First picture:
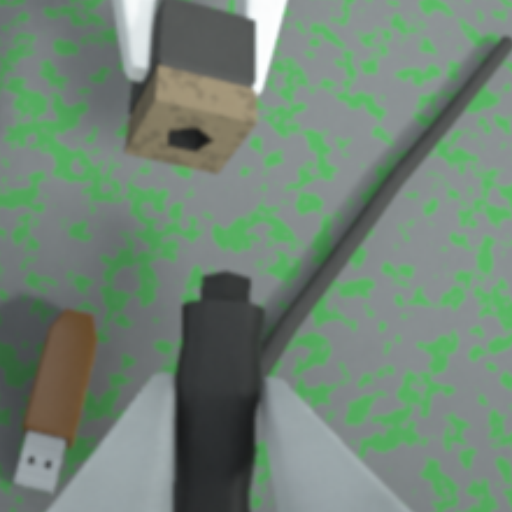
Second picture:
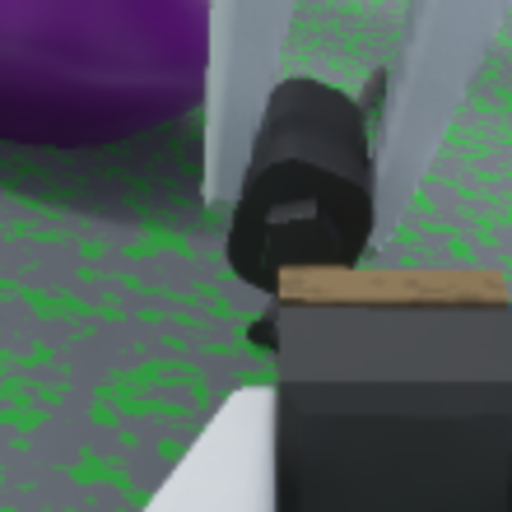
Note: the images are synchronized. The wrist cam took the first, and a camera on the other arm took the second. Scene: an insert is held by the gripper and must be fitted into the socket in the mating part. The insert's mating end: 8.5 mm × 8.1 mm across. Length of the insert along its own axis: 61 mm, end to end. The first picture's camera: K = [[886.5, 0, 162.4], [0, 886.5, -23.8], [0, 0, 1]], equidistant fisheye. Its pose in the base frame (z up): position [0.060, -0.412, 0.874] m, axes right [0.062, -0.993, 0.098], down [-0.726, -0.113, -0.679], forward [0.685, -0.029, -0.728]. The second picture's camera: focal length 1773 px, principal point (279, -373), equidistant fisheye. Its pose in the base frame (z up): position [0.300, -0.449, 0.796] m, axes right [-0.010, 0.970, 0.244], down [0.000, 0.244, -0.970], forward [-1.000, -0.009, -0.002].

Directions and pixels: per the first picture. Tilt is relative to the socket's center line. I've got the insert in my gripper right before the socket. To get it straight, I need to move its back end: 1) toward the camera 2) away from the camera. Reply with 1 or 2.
1
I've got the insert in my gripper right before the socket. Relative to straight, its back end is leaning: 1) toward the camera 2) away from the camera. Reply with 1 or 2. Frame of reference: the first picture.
2
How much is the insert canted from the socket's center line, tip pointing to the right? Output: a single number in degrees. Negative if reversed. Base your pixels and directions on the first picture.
2
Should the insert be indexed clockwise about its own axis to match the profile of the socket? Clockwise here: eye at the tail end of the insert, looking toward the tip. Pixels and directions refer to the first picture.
yes
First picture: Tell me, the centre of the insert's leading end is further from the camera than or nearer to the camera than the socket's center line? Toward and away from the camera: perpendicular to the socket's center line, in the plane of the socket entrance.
further
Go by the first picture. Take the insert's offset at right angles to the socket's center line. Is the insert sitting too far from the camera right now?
Yes
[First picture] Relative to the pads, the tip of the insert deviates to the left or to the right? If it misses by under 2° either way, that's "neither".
right
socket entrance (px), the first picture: (188, 139)
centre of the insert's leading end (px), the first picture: (226, 279)
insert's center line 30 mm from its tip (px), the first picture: (212, 448)
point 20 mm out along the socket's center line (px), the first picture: (183, 233)
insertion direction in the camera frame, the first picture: [0.06, -0.73, 0.68]
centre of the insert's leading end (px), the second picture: (299, 249)
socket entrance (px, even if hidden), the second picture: (386, 370)
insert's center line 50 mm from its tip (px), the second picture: (305, 147)
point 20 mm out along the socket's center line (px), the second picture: (376, 292)
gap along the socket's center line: 28.0 mm
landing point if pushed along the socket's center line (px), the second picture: (300, 353)
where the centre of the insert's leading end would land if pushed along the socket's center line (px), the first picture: (230, 143)
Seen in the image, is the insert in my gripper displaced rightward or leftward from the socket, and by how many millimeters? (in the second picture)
Leftward, 7.6 mm
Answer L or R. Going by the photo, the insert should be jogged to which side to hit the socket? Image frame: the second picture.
R
